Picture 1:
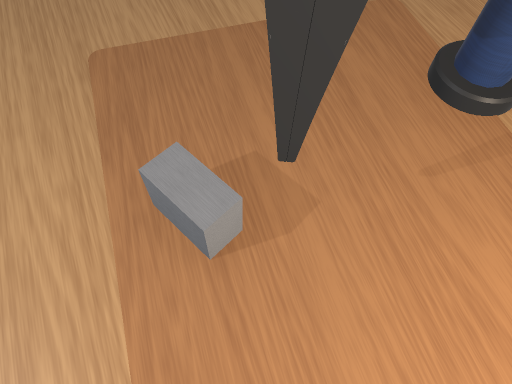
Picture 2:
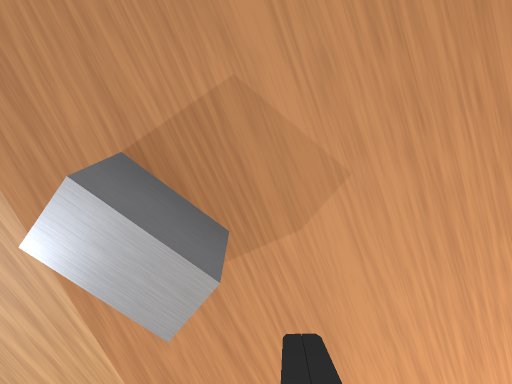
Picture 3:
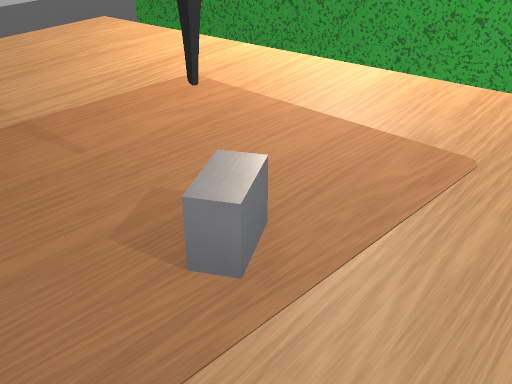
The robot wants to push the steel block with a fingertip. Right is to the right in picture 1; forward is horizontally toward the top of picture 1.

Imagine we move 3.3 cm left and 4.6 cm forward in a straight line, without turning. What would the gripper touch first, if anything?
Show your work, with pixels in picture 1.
Path of the gripper's tip: [286, 159] to [233, 100]
Height above the table: 9.0 cm to 9.0 cm
Nothing is in the way.
Answer: Nothing
